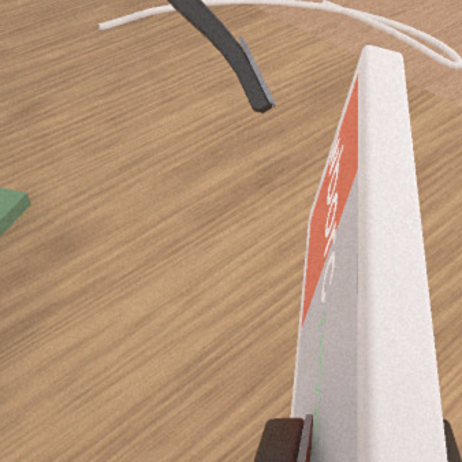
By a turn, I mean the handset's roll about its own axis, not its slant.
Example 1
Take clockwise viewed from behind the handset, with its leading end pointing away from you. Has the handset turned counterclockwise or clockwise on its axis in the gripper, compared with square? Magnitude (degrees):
clockwise, 16°
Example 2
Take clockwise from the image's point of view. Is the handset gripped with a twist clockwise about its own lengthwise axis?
yes
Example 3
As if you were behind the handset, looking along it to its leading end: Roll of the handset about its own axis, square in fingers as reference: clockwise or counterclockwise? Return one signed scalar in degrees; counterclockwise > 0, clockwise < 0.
-16
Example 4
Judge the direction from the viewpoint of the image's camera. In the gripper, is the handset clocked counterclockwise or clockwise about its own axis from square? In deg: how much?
clockwise, 16°
